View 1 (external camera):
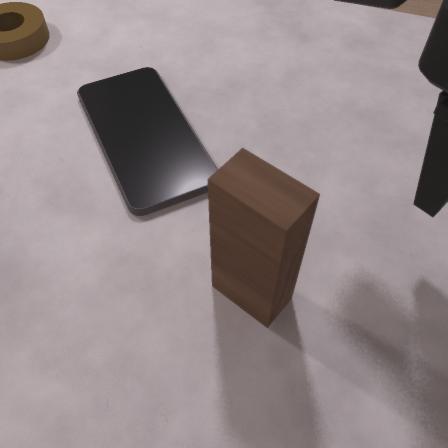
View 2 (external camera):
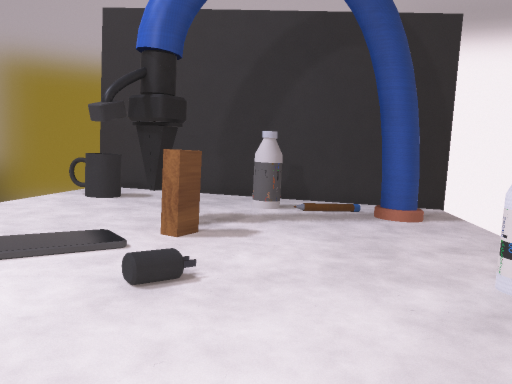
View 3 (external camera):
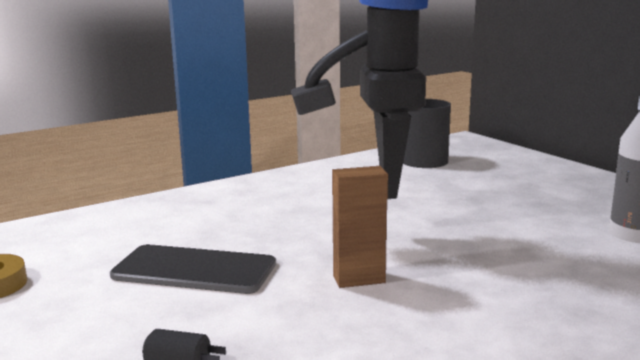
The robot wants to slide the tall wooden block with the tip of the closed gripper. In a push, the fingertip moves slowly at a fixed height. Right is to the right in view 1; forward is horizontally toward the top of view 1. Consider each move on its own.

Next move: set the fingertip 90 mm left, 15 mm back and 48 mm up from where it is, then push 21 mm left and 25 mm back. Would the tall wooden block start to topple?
Yes

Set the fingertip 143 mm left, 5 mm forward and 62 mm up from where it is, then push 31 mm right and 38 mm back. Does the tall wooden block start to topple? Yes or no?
Yes

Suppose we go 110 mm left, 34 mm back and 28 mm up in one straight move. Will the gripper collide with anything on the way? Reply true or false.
true
